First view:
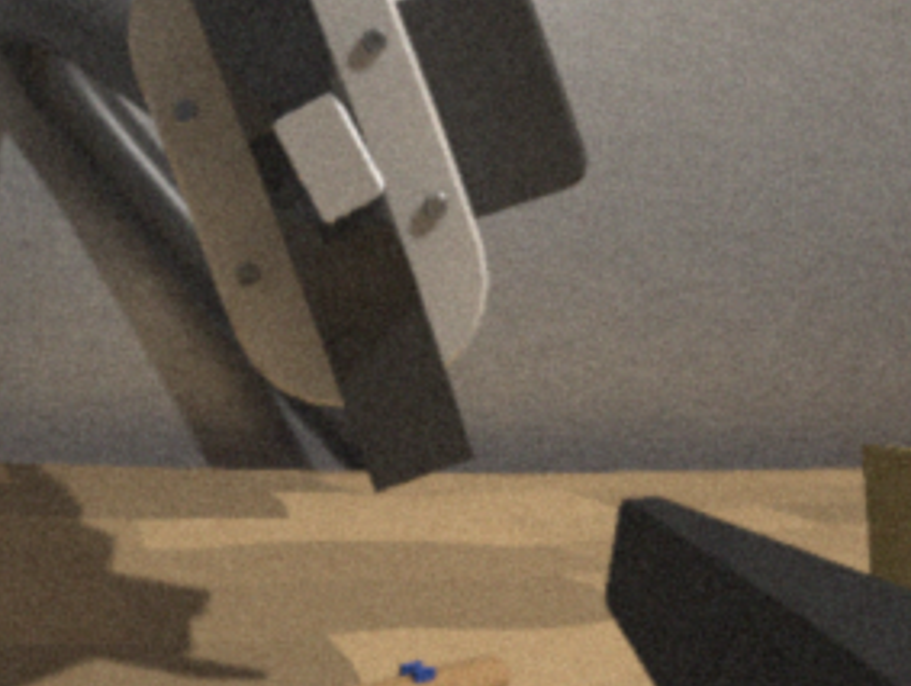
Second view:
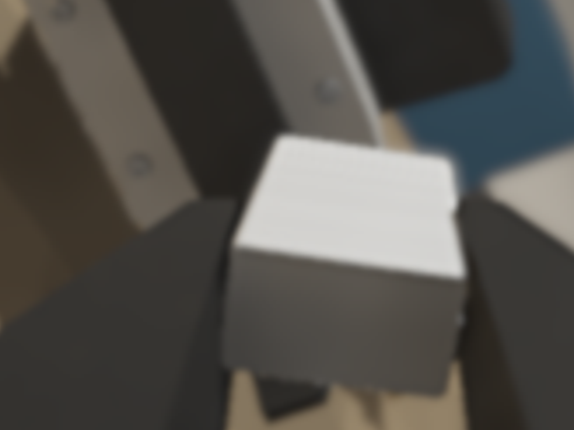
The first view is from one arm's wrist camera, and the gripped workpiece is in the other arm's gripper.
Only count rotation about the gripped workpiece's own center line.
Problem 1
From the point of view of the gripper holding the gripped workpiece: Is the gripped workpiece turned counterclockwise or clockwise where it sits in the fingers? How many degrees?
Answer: 8° clockwise

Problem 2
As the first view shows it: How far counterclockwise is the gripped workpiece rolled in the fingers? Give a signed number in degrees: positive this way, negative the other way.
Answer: 8

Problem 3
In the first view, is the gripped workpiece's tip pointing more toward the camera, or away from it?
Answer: Toward
